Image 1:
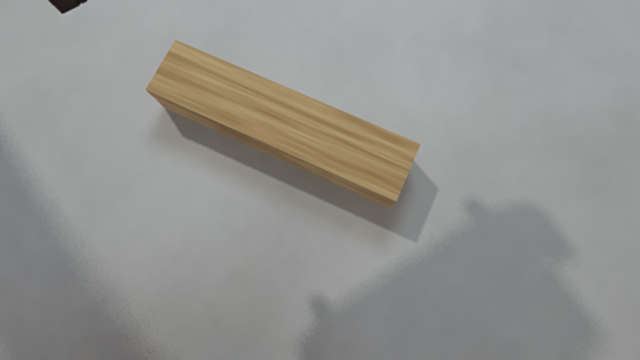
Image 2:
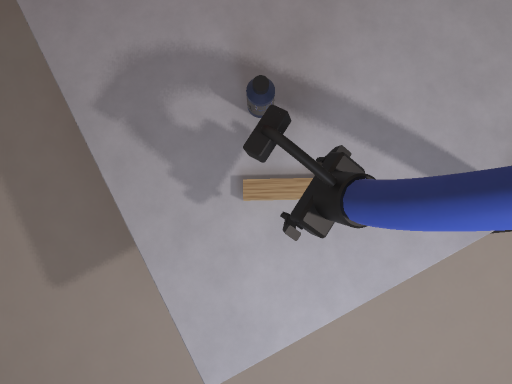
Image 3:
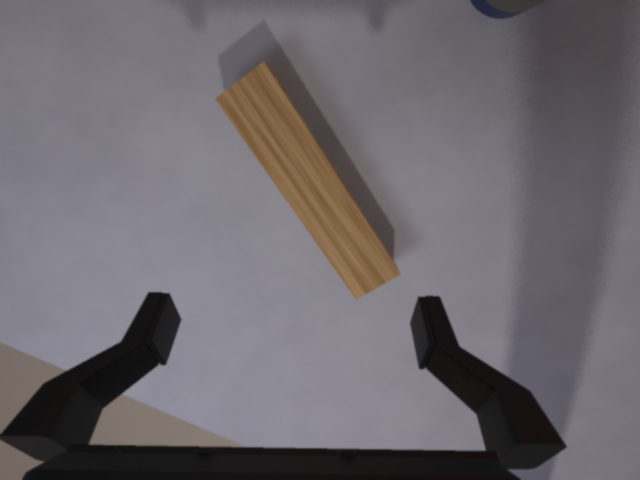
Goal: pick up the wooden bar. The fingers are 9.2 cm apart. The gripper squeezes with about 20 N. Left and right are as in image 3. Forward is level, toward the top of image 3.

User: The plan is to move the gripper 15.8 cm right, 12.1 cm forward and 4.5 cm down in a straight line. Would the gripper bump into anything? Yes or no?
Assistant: No
